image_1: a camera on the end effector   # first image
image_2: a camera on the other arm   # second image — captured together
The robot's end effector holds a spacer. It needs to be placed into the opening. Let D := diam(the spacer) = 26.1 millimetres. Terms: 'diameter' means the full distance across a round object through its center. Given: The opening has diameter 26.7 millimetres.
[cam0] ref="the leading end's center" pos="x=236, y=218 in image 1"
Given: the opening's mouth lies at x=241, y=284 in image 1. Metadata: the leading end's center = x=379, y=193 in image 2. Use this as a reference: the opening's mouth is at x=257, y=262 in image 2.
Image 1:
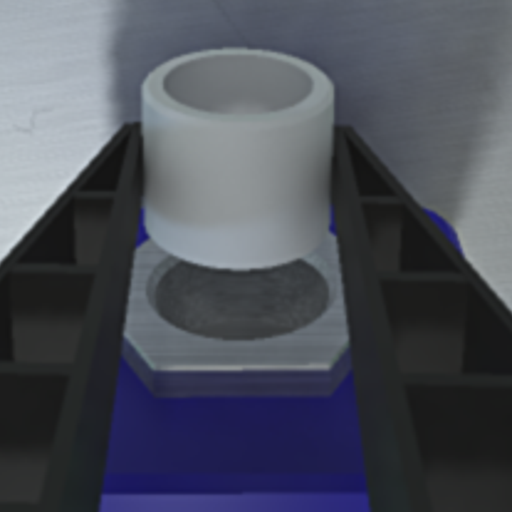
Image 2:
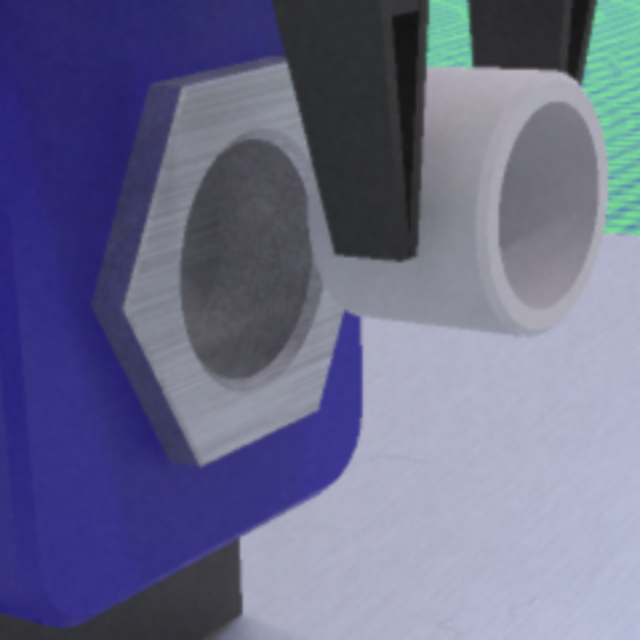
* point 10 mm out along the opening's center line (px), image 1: x=238, y=225
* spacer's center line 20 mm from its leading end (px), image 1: x=237, y=87
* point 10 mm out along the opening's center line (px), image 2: x=332, y=271
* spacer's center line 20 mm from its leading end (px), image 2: x=544, y=206
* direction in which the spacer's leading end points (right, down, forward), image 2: [-0.80, -0.20, 0.57]
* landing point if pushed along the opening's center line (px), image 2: x=255, y=180
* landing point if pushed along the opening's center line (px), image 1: x=240, y=318
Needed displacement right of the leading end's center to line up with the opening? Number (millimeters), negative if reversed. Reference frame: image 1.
0.3
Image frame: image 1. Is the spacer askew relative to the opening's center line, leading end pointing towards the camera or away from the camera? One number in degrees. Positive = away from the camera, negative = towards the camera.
1.6
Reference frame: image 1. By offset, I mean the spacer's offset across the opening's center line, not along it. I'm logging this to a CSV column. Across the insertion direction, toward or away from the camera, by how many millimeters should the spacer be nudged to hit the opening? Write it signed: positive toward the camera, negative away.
-9.0
